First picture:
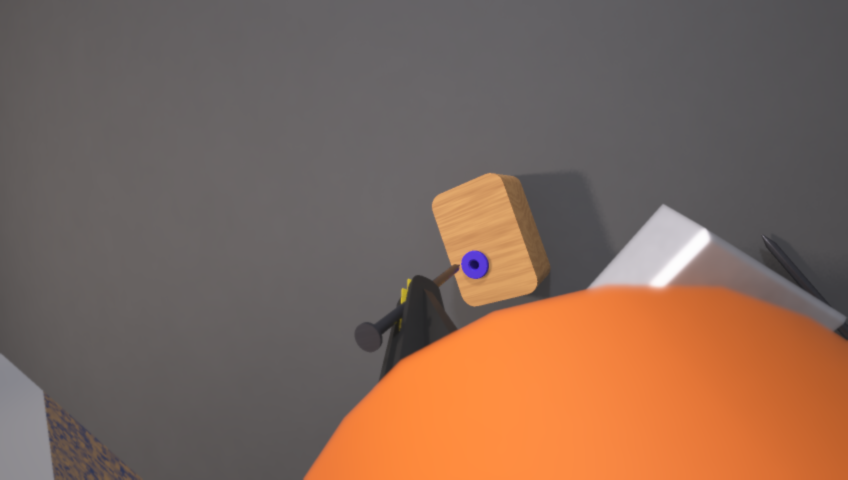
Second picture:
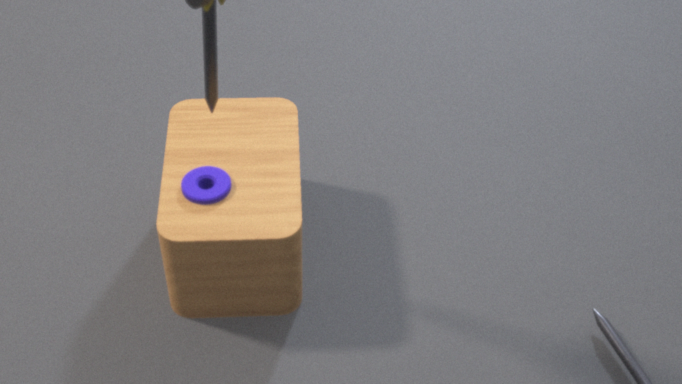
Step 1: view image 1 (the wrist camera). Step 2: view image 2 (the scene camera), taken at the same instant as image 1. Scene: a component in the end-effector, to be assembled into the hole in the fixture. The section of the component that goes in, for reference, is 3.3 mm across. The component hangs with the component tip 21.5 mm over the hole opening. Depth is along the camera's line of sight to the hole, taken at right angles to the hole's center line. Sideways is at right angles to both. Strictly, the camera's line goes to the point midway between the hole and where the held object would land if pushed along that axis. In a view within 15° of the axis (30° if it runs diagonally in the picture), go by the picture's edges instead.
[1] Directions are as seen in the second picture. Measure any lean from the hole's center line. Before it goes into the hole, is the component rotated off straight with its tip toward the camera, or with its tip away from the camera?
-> It's rotated with its tip away from the camera.
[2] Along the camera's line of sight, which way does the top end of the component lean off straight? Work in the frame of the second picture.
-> Toward the camera
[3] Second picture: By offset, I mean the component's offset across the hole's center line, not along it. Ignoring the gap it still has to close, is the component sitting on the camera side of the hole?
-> No
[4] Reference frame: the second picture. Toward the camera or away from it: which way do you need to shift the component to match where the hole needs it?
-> Toward
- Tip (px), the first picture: x=459, y=265
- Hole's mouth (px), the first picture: x=473, y=265
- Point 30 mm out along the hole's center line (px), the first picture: x=446, y=278
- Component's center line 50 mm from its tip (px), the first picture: x=405, y=307
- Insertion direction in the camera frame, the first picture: [0.48, -0.12, 0.87]
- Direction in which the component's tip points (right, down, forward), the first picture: [0.40, -0.19, 0.90]
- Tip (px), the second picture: x=211, y=112
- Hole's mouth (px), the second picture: x=205, y=182
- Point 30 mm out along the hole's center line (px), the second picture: x=195, y=94
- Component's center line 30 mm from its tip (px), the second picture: x=209, y=20
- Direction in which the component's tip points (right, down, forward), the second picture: [-0.09, 0.64, 0.76]
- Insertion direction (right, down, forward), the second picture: [-0.02, 0.71, 0.71]
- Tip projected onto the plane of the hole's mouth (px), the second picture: x=218, y=173
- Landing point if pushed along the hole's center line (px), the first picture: x=477, y=256
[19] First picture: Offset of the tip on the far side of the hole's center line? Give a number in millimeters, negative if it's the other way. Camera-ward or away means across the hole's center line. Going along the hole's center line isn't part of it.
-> -3.5
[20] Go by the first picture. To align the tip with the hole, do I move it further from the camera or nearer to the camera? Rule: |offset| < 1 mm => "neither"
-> Further
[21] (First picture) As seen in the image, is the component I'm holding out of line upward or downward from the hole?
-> upward
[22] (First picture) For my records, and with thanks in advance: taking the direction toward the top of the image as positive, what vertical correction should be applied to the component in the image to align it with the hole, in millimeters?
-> -2.8 mm
